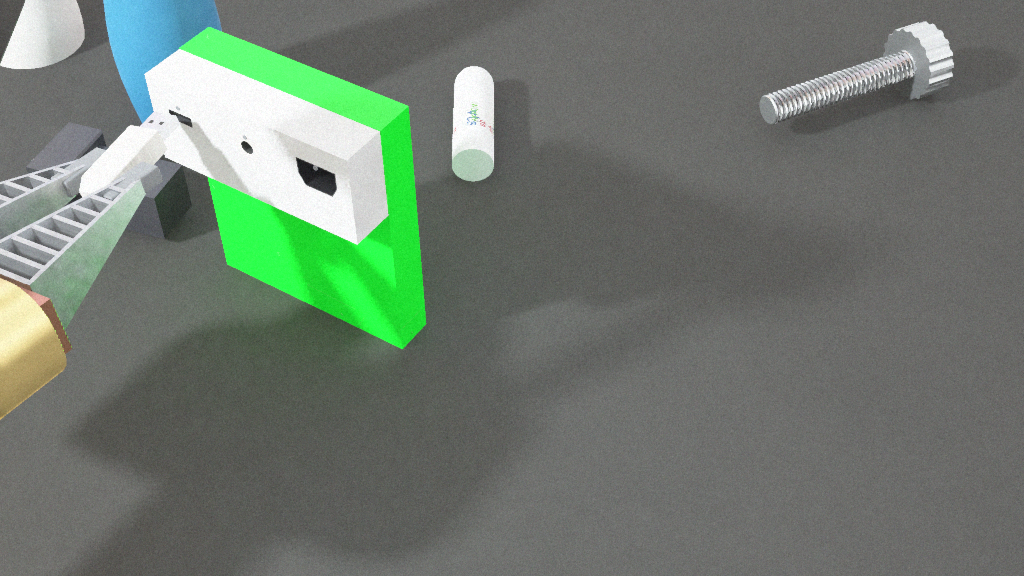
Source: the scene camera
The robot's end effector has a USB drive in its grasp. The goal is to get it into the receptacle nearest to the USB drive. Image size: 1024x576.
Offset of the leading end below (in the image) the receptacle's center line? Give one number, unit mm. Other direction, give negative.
-3.4

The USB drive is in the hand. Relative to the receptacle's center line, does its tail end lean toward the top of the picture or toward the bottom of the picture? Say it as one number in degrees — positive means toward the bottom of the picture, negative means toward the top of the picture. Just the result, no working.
8

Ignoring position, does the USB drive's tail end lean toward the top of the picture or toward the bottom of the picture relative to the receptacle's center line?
Down

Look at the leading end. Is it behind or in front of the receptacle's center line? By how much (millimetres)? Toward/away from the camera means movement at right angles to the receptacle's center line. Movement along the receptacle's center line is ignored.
3.3 mm in front

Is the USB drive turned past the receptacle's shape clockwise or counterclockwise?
counterclockwise

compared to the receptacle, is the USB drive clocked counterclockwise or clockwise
counterclockwise
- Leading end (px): [167, 117]
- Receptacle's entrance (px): [180, 118]
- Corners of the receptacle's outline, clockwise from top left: [168, 108], [190, 118], [193, 128], [170, 118]
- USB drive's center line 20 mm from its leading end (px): [136, 150]
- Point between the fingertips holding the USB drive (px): [129, 163]
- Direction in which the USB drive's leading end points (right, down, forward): [0.45, -0.71, 0.55]
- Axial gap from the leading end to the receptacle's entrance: 6.6 mm
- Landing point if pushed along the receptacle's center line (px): [178, 109]
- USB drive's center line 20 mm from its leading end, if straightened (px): [131, 144]
